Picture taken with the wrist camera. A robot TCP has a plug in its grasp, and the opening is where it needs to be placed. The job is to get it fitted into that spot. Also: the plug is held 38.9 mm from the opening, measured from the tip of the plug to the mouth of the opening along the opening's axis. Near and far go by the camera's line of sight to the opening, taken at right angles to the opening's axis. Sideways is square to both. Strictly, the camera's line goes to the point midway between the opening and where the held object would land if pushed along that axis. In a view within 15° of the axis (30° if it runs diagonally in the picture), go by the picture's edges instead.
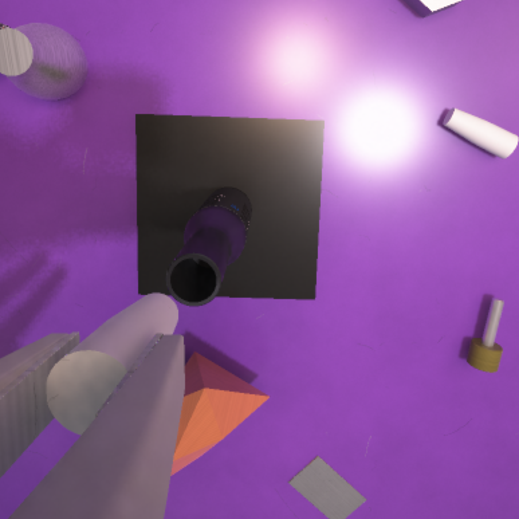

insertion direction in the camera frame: [-0.01, -0.17, 0.98]

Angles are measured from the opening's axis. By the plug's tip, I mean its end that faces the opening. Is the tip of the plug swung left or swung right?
It's swung right.

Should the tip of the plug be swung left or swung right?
It should be swung left.
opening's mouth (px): (193,280)

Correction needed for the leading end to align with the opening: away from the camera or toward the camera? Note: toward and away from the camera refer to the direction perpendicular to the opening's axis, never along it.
away
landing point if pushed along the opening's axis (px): (184,268)
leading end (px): (156,314)
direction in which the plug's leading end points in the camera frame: [0.03, -0.12, 0.99]
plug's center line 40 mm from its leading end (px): (91,393)

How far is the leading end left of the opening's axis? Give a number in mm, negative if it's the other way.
4.4

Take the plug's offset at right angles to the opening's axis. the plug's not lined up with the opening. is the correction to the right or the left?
to the right
